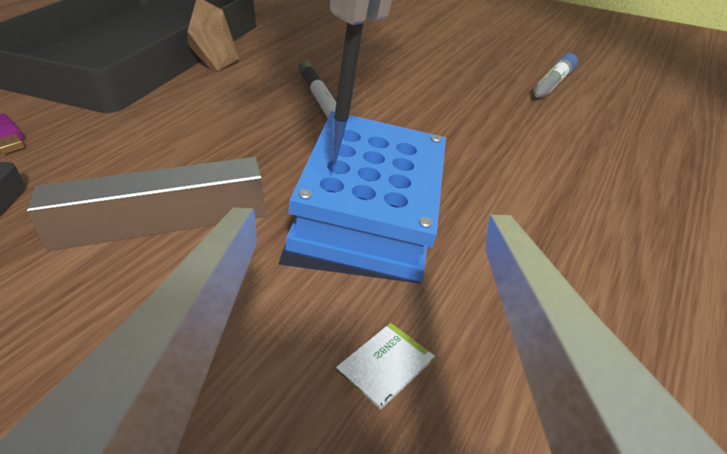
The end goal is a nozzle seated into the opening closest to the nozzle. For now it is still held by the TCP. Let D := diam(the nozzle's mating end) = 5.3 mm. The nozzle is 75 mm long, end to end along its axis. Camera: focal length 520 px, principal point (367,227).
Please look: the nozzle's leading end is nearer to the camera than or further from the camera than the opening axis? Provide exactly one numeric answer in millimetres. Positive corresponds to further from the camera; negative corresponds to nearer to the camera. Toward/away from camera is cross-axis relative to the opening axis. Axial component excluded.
-2.2

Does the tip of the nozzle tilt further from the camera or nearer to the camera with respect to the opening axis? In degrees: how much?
0 degrees

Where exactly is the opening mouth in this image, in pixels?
(331,184)

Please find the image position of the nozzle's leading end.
(334,163)

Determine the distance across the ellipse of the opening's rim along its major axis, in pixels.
25 px

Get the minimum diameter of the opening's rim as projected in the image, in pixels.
15 px

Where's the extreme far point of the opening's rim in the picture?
(332,177)

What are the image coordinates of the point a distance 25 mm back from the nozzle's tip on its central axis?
(342,113)

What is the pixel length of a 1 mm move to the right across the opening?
2.2

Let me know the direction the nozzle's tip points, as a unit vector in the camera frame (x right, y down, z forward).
[-0.16, 0.74, 0.65]

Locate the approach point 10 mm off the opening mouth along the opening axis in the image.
(334,167)

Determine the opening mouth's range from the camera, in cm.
24.0 cm

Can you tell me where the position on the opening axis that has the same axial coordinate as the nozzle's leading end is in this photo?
(335,161)

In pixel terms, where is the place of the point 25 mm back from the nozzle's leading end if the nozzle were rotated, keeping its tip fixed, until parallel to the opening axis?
(342,113)

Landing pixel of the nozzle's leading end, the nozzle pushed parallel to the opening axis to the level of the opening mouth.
(331,187)

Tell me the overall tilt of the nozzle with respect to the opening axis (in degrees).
0 degrees
